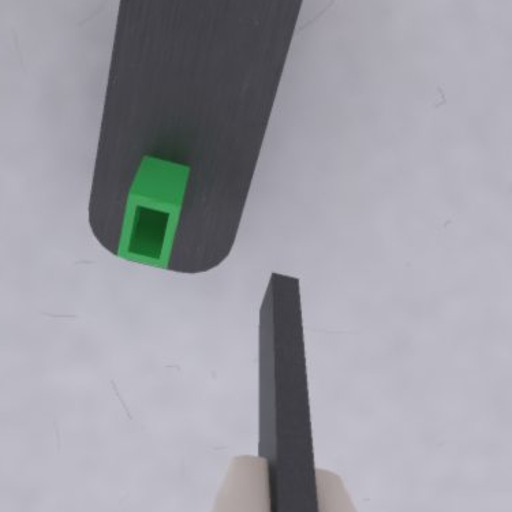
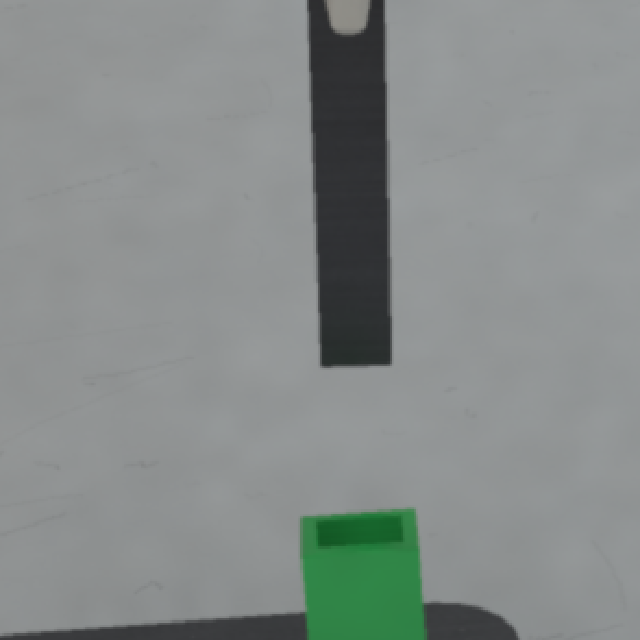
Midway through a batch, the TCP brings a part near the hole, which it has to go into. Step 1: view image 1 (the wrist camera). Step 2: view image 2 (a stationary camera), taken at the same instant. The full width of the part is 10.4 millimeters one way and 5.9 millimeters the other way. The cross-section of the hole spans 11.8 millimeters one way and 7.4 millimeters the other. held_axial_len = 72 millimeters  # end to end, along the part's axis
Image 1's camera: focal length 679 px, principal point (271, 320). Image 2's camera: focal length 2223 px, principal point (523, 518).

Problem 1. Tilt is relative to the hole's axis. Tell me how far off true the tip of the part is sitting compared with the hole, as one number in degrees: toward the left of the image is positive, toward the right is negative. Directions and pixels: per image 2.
3°
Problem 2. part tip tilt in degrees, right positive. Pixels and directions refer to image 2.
-3
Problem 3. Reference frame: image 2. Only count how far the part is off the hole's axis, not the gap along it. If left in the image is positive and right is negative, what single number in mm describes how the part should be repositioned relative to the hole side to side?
+1 mm
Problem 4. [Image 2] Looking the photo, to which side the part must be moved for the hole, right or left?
Left
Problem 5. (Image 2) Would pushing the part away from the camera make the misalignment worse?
Yes
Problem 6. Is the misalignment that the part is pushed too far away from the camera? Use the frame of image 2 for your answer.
Yes
